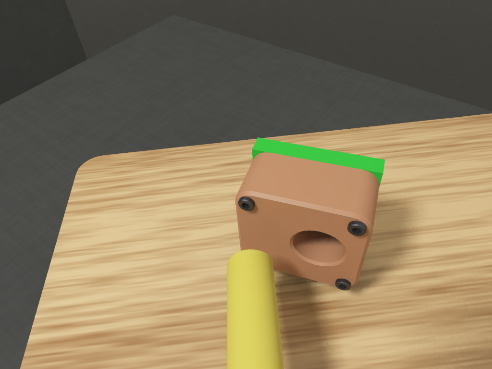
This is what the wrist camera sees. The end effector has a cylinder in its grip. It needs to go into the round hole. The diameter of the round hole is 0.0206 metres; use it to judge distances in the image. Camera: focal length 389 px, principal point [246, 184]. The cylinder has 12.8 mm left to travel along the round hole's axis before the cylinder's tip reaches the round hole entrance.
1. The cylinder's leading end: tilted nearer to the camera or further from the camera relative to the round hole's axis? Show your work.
If it were straight, the cylinder would be seen about 60° from end-on
It's seen about 51° from end-on
Its back end leans 60 - 51 = 9° nearer to the camera, so its leading end points further from the camera
Answer: further

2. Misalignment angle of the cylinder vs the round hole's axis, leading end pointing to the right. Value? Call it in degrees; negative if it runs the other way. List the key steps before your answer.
Leading end at [249, 260]
30 mm back along its center line: [253, 333]
If it were straight, that would be at [221, 334]
The difference has a component of 30.4 px to the right
At about 3.02 px/mm, that's 30.4 / 3.02 = 10.1 mm
Its back end leans asin(10.1 / 30) = 20° that way, so its leading end points to the left
Answer: -20

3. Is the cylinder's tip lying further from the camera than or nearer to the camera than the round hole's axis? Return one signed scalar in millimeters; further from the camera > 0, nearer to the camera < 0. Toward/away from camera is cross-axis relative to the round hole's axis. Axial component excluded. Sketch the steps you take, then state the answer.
Leading end at [249, 260], round hole at [317, 249]
Gap along the axis ≈ 12.8 mm
Pushed straight in, it lands at [259, 235]
Its miss has a component of 5.2 px further from the camera
Scale that way ≈ 1.42 px/mm
Offset = 5.2 / 1.42 = 3.7 mm
Answer: 3.7

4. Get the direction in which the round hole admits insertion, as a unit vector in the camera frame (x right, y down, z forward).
[0.32, -0.70, 0.64]

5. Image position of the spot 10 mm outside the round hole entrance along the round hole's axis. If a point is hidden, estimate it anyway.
[312, 270]

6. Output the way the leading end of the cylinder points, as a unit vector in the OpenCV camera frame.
[-0.03, -0.65, 0.76]
